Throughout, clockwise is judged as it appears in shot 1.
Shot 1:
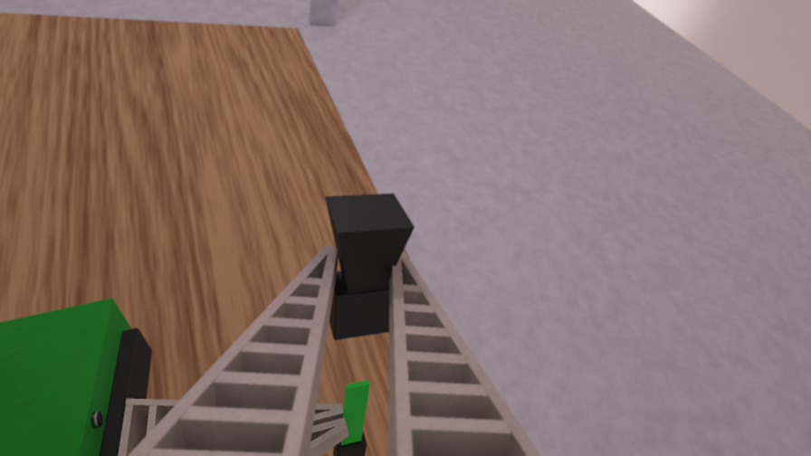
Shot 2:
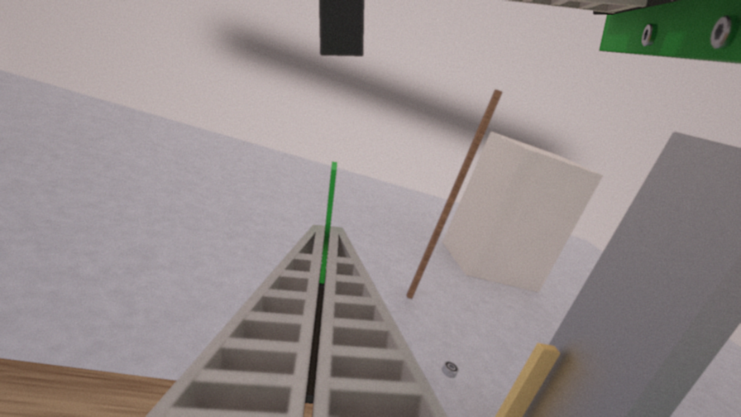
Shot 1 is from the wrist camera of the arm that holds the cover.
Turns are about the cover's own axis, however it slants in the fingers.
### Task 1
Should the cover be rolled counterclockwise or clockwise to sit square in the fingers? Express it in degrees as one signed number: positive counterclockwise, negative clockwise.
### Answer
-16
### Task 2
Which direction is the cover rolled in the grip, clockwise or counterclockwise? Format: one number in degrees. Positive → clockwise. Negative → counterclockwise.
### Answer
-16
